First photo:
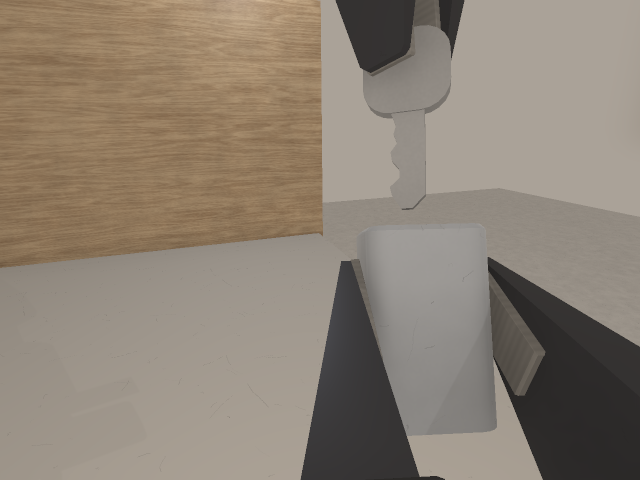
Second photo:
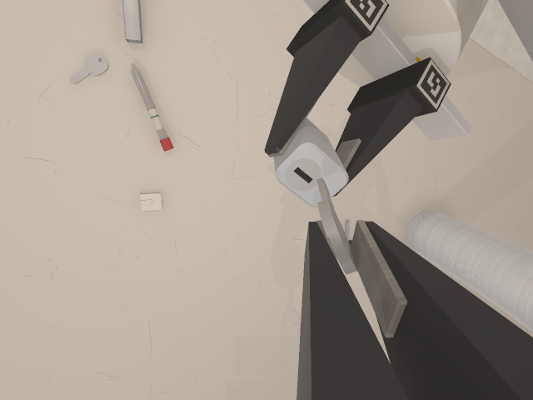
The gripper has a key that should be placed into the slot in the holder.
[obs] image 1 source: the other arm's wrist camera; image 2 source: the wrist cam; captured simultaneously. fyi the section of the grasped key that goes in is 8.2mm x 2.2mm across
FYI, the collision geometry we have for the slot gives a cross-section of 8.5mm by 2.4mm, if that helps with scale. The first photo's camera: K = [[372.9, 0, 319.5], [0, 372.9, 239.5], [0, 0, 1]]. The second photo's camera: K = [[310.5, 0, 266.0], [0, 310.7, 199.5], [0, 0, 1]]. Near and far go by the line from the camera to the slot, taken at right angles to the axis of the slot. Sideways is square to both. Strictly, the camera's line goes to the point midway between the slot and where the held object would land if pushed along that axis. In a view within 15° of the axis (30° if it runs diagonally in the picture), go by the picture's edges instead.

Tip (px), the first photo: (407, 209)
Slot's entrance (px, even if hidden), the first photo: (429, 228)
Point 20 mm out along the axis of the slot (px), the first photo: (425, 145)
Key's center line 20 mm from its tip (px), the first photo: (406, 123)
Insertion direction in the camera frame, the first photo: [0.03, 1.00, -0.07]
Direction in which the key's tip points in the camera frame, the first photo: [-0.01, 1.00, -0.09]
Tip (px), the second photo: (322, 183)
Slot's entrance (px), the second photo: (303, 175)
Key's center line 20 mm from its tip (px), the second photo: (330, 212)
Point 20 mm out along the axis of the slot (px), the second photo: (310, 202)
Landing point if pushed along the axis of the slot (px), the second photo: (320, 178)
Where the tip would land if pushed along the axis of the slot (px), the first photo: (408, 227)
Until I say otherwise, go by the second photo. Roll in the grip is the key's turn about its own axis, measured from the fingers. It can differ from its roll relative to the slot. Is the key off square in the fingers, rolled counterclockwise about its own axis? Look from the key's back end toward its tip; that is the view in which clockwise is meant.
Yes
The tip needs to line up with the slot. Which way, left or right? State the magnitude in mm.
6.0 mm left
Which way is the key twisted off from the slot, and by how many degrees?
Clockwise, 21.5°
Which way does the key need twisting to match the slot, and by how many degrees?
Counterclockwise, 21.5°
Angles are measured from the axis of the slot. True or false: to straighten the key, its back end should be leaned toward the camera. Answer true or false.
false
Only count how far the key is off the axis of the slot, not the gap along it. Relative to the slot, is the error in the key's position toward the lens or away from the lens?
Away from the lens
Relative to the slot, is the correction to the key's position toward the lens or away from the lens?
Toward the lens
